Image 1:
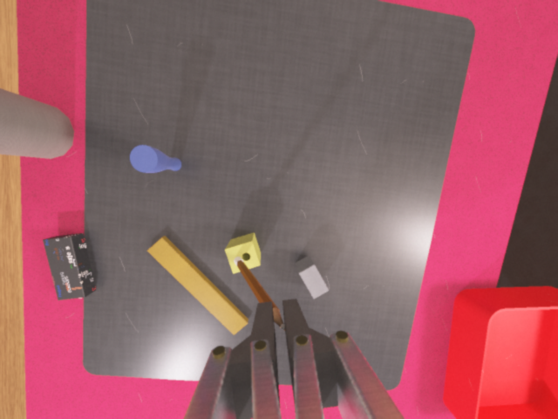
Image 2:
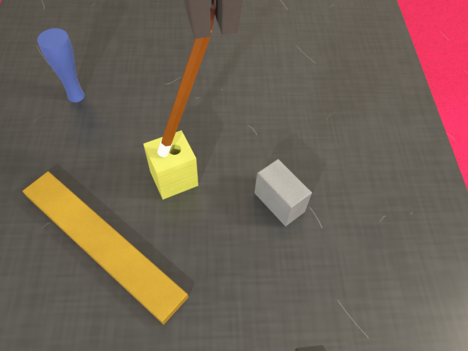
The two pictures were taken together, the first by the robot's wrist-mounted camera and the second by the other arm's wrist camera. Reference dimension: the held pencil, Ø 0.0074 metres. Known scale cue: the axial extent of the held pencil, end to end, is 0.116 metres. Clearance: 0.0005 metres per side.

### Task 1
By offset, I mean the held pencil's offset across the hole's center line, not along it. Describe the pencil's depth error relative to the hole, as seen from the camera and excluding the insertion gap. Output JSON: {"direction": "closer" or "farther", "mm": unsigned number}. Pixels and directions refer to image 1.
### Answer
{"direction": "farther", "mm": 4.9}

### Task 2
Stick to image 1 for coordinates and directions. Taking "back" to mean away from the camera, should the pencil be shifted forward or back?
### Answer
forward

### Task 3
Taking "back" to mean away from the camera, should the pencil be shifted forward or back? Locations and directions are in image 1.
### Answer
forward

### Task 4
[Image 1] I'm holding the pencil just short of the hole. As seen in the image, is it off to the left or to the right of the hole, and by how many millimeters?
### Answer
To the left, 7.0 mm

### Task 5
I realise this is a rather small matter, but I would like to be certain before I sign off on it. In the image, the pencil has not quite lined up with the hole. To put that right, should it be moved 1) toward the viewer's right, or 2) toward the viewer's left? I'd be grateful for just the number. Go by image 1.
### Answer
1

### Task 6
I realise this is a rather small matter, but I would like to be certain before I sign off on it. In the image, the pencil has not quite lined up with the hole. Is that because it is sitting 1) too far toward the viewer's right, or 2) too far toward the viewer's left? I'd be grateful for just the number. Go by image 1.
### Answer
2

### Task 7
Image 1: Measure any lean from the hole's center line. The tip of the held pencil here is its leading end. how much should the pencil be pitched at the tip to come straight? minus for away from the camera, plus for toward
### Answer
+8.0°

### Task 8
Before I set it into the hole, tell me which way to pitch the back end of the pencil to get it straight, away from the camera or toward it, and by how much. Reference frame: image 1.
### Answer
Away from the camera by 8.0°

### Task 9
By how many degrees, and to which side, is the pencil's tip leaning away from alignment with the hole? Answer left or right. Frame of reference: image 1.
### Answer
16.9 degrees, left

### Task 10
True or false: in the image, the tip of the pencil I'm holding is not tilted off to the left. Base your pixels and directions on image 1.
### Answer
False
